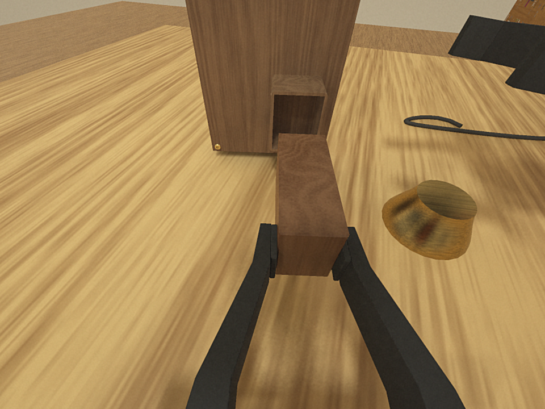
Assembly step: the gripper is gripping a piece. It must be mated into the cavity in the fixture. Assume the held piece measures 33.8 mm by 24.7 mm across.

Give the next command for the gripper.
It's lined up and straight, so push it straight in.
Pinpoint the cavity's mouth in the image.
(295, 125)
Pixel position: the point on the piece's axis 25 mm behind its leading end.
(300, 189)
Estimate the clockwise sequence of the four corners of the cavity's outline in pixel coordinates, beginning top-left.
(274, 94), (325, 96), (313, 150), (271, 149)
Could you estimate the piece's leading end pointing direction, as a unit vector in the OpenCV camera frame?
[0.03, -0.75, 0.66]
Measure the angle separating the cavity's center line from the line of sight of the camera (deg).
30
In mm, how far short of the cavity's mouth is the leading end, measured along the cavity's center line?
39.1 mm
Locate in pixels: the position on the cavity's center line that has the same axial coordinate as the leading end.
(299, 159)
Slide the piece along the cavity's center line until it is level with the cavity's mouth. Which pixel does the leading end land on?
(294, 124)
